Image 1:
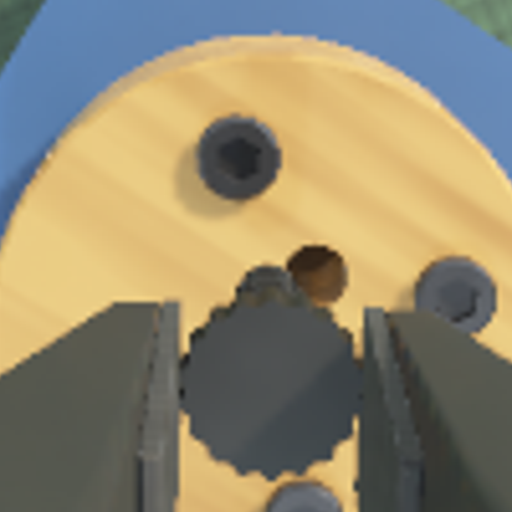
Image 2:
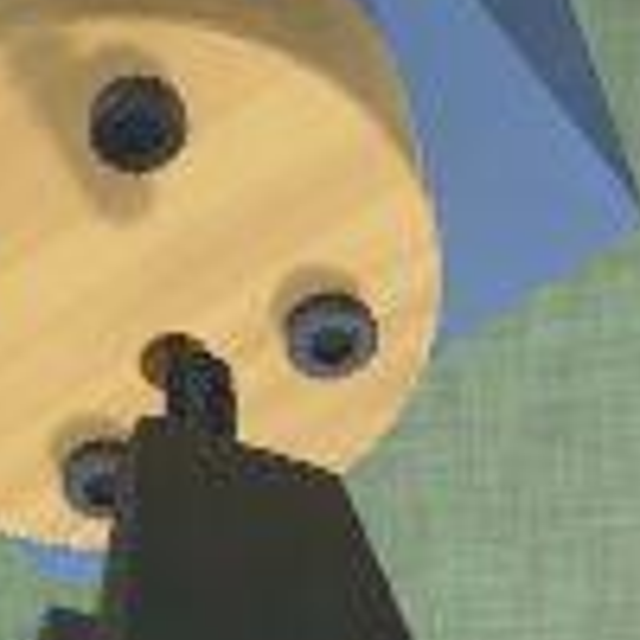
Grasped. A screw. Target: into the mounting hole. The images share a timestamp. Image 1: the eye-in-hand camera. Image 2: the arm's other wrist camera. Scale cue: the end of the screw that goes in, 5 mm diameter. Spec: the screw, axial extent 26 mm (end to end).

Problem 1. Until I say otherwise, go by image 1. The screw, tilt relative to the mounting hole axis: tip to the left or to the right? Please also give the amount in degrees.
right, 0.8°
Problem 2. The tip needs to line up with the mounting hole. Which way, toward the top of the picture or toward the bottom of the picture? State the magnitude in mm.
0 mm
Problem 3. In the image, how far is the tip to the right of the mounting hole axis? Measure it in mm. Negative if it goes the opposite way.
-4
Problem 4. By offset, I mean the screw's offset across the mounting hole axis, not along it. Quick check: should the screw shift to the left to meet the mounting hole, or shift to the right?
It should shift to the right.
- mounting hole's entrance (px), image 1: x=315, y=277
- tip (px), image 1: x=267, y=294
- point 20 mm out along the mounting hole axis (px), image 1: x=329, y=334
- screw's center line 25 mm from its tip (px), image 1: x=271, y=388
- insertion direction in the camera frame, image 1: [-0.05, -0.29, 0.96]
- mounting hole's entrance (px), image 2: x=174, y=362
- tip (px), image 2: x=199, y=380
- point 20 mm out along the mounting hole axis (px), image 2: x=185, y=537
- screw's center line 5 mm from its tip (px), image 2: x=201, y=422
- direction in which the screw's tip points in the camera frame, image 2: [0.00, -0.61, 0.79]
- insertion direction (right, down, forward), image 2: [-0.02, -0.63, 0.78]
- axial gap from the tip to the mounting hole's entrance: 7 mm
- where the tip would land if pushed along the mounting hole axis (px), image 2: x=194, y=319
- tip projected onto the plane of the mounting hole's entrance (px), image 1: x=265, y=275
